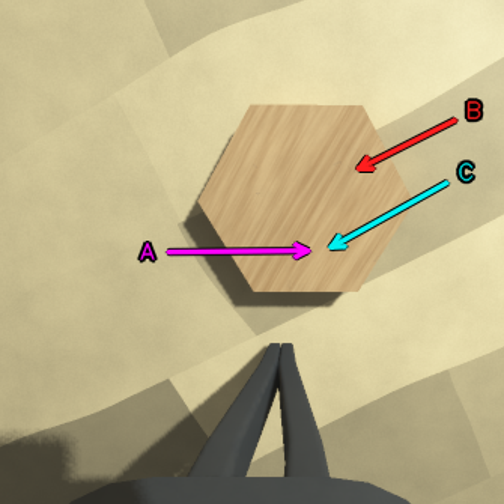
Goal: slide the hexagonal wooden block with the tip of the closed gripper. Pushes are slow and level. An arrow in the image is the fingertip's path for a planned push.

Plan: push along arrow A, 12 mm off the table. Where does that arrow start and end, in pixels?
From (168, 252) to (307, 250)

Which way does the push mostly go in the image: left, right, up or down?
right

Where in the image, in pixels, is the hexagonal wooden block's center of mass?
(306, 200)

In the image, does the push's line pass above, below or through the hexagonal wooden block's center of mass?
Below it

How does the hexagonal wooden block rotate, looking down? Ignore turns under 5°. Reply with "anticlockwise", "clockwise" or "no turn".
anticlockwise
